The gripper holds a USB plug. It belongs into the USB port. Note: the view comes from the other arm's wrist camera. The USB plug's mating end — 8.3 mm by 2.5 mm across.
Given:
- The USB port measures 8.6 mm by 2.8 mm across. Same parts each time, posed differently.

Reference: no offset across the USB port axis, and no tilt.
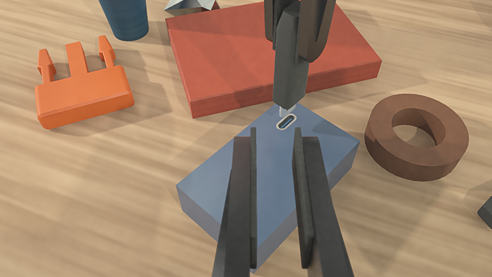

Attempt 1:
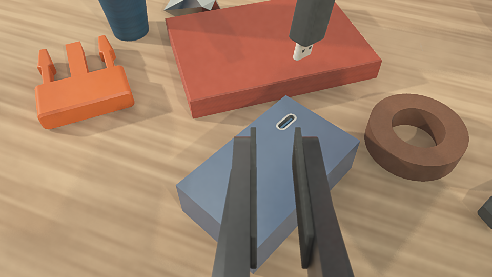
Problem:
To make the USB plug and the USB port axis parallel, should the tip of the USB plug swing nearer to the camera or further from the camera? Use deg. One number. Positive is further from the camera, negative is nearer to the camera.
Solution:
7
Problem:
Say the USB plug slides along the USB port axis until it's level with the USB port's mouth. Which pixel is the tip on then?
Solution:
(294, 115)
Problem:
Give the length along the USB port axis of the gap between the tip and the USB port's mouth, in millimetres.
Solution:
29.5 mm

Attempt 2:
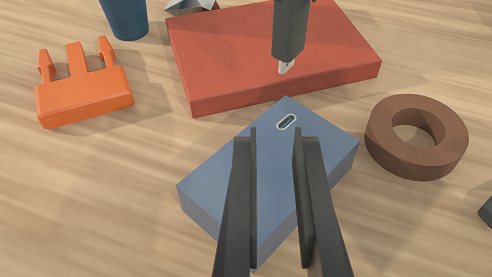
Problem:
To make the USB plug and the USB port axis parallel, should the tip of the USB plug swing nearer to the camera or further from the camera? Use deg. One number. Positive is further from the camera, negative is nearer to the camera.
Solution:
1
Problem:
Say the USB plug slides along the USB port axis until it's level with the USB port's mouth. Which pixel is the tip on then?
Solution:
(282, 112)
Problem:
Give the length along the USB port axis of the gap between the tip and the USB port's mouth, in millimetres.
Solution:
22.8 mm

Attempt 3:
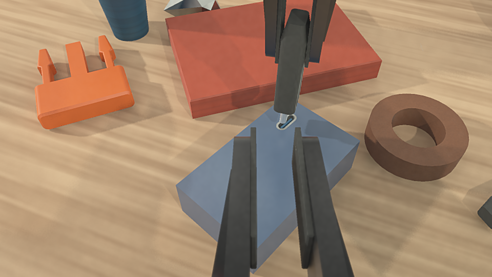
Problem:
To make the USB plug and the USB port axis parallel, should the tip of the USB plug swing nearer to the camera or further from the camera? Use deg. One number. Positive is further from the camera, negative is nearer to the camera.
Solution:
-1
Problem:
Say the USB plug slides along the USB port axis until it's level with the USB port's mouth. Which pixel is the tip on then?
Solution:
(283, 123)
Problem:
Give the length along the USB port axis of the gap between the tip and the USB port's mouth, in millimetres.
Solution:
4.5 mm

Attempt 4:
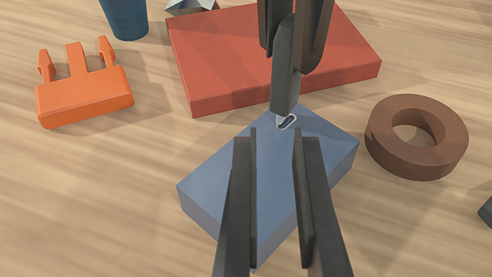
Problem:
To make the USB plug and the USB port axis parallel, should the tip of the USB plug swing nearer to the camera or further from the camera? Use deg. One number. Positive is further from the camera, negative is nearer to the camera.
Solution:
-1
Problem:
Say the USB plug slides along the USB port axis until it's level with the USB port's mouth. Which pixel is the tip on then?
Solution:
(282, 120)
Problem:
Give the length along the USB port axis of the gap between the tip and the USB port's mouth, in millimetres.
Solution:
1.4 mm

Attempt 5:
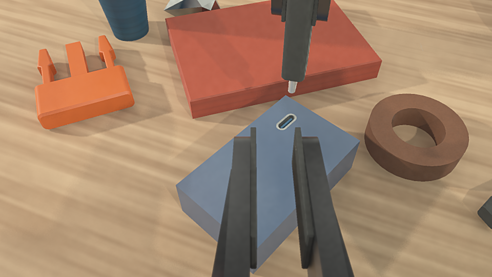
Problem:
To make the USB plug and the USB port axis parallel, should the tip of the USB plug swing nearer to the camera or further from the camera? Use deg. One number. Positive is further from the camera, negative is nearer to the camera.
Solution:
0
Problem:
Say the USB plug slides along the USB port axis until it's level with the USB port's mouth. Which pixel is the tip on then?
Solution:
(289, 118)
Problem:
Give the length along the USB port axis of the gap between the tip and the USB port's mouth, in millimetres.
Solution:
17.5 mm

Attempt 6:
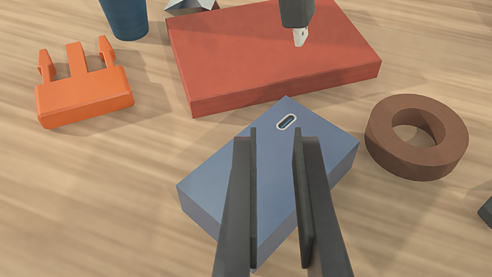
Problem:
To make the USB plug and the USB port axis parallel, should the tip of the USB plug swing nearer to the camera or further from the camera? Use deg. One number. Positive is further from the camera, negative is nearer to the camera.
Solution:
7
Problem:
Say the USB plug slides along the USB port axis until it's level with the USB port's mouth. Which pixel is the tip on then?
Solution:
(291, 127)
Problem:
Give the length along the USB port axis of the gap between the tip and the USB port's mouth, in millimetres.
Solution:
40.9 mm

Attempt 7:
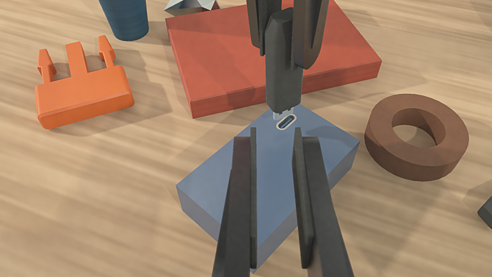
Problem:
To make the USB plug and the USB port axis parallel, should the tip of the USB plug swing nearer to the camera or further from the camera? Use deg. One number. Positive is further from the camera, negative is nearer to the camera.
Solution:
-2
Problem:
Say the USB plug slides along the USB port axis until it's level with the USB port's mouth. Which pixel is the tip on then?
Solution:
(282, 125)
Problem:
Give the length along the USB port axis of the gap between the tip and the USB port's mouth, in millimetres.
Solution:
6.0 mm
